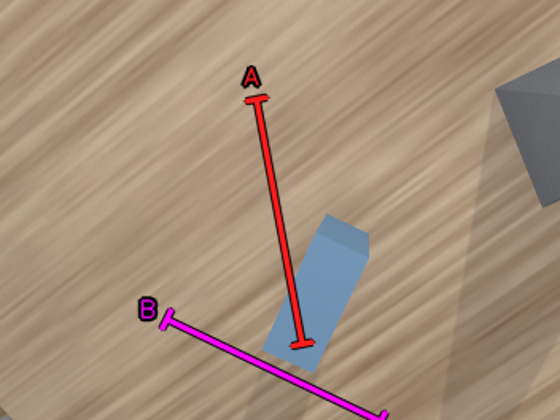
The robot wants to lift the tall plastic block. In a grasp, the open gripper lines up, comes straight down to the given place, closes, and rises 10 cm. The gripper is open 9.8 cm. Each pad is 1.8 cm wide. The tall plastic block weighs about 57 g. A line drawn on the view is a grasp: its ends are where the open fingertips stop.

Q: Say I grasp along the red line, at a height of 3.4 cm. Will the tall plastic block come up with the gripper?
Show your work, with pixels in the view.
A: Open fingertips: (256, 99) and (302, 344)
Way in: a finger hits the tall plastic block at (317, 364).
Answer: No
